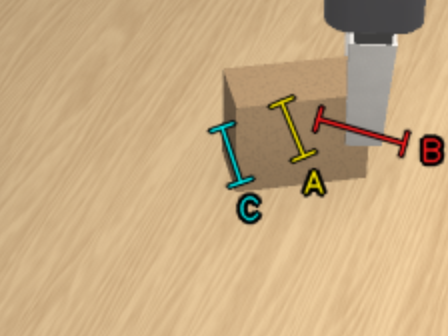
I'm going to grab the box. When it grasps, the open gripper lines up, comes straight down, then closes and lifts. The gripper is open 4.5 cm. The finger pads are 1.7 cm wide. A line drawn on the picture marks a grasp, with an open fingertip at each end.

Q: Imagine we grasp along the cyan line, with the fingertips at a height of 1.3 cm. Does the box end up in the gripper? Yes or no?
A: Yes
